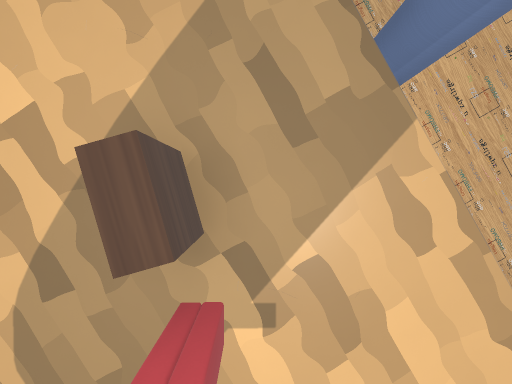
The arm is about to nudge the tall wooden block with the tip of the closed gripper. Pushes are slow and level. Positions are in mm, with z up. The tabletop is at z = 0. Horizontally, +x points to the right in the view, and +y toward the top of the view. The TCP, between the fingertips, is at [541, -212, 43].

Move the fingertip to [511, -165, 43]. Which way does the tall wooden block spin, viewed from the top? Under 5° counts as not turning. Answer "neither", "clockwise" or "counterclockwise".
clockwise
